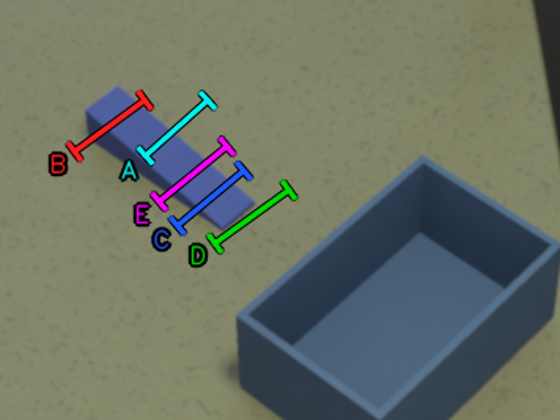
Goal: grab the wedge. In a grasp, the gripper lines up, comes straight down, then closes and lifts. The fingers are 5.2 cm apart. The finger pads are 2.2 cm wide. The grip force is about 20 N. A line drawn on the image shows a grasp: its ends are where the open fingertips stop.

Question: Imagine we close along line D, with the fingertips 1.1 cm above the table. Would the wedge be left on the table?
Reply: Yes.
